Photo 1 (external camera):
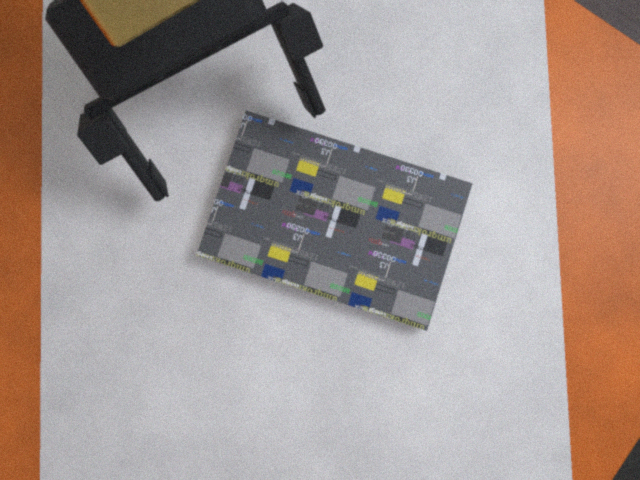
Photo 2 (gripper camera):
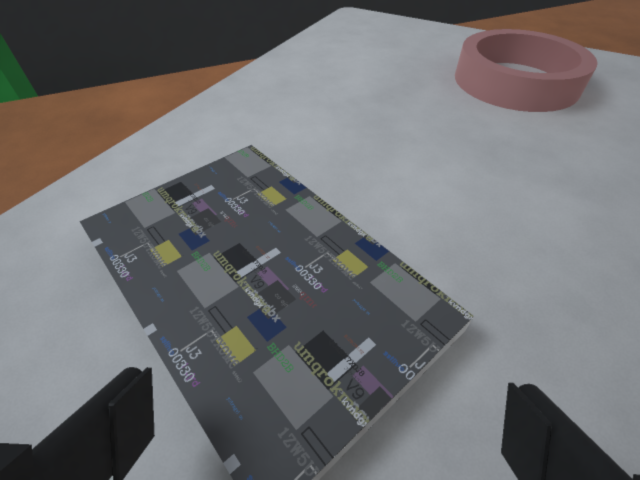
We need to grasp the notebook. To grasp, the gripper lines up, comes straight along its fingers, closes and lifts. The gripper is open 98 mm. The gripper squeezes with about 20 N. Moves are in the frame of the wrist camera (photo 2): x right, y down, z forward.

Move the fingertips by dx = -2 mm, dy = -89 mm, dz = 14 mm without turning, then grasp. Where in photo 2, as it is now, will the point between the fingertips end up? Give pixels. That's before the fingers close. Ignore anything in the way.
[319, 110]

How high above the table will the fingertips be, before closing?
79 mm

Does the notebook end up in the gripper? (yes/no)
no
